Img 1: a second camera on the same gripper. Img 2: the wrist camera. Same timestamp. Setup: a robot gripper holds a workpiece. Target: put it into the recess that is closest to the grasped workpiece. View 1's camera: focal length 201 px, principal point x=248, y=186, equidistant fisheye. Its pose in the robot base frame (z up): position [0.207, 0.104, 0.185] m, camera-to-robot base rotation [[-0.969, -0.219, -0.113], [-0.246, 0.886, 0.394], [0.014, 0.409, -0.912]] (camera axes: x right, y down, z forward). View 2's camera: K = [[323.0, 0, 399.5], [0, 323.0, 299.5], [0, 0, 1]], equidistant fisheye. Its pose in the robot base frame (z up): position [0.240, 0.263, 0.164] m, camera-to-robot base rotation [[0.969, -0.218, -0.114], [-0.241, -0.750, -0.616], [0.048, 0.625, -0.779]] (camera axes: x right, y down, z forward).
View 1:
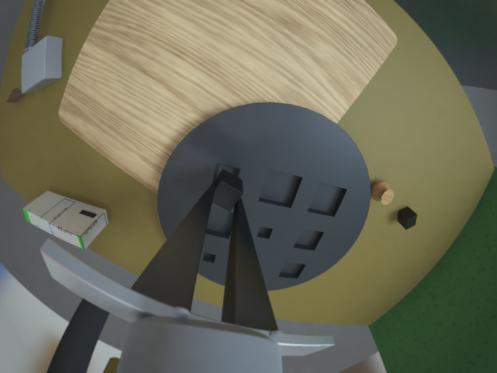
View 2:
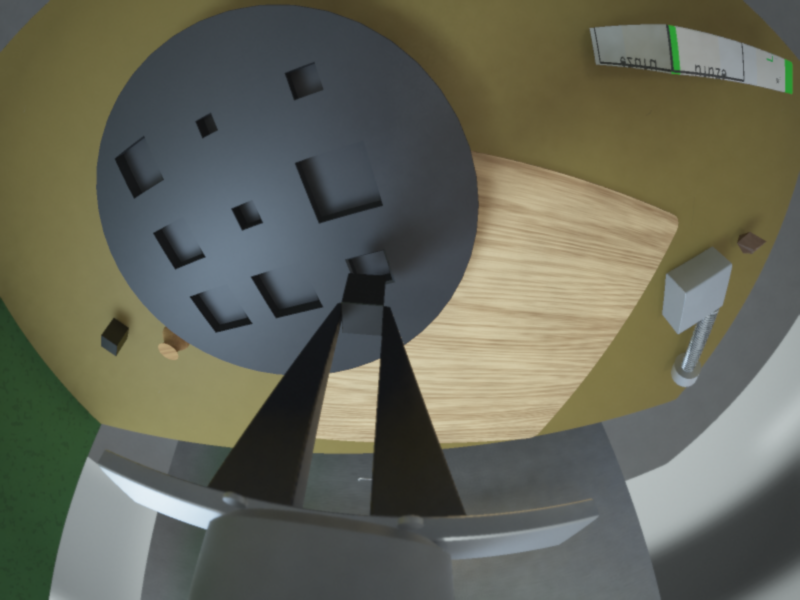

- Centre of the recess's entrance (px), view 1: x=225, y=177
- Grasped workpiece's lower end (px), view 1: x=226, y=183
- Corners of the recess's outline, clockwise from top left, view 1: x=217, y=164, x=239, y=169, x=234, y=189, x=213, y=184
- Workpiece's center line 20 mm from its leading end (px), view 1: x=225, y=194
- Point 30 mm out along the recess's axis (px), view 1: x=222, y=191
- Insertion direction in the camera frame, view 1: [-0.01, -0.41, 0.91]
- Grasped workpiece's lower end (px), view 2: x=366, y=289
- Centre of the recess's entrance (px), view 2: x=370, y=271
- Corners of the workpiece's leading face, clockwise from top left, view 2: x=348, y=272, x=386, y=275, x=384, y=304, x=348, y=302
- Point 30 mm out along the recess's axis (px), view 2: x=369, y=306
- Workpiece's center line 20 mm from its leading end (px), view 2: x=362, y=315
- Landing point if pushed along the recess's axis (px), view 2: x=367, y=273
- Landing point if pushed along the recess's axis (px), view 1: x=228, y=176
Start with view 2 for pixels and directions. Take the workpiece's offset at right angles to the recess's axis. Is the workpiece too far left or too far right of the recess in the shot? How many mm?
Left, 1.5 mm
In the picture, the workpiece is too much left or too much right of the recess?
Too much left
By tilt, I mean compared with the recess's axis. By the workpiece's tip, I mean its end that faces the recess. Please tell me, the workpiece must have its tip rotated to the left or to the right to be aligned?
To the left.
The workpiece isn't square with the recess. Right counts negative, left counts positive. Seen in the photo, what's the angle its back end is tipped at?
3°
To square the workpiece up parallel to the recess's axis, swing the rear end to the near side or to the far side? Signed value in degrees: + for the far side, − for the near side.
0
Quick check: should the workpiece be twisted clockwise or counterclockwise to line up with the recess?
counterclockwise
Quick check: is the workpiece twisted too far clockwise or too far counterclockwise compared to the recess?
clockwise
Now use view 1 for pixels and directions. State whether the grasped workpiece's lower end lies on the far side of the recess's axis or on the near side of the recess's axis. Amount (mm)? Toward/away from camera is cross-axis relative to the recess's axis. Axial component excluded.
Near side, 0.9 mm
